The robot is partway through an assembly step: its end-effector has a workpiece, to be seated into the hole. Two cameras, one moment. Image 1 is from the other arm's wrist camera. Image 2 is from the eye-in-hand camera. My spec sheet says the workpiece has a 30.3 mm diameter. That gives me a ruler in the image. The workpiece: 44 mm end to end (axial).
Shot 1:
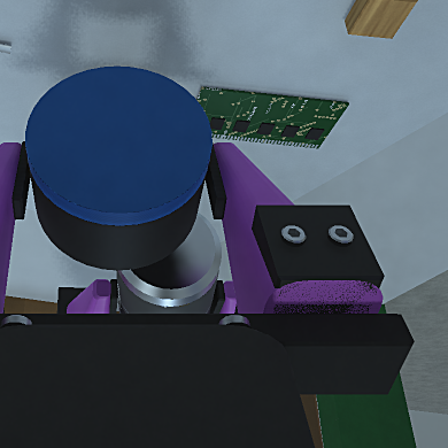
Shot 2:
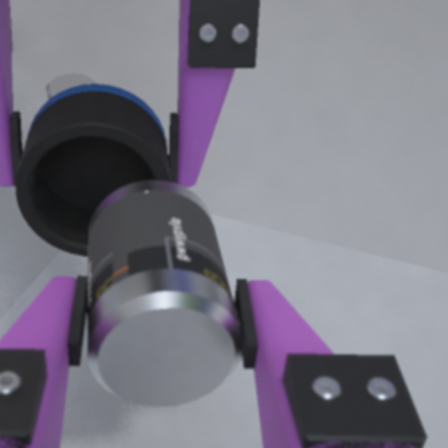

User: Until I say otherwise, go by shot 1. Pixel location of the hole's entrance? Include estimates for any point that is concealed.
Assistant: [116, 195]

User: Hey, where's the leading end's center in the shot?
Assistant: [168, 244]

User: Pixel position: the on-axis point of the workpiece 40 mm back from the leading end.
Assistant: [163, 302]

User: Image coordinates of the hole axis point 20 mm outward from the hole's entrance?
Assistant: [115, 233]

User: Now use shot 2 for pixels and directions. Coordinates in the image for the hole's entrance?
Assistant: [93, 195]

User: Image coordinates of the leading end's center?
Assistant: [150, 230]

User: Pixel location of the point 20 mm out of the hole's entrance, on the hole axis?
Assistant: [89, 237]

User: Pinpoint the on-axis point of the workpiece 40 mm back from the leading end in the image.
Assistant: [164, 344]

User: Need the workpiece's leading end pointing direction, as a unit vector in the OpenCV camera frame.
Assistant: [-0.08, -0.58, 0.81]

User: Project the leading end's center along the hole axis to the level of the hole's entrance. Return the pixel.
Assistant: [149, 186]

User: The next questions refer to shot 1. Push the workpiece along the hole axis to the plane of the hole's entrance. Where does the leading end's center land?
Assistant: [175, 204]

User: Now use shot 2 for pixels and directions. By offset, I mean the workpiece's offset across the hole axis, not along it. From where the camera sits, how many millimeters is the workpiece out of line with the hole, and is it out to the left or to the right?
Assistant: 15 mm, to the right

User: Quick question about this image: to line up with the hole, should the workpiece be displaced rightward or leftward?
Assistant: It should be displaced leftward.

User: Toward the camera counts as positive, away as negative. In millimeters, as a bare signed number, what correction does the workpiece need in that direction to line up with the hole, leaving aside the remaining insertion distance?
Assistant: -3

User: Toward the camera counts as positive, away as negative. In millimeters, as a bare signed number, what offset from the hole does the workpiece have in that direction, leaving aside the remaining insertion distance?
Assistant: 3

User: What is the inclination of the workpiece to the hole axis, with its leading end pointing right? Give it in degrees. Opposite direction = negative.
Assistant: -3

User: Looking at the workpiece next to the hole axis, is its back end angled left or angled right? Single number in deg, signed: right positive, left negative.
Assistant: 3
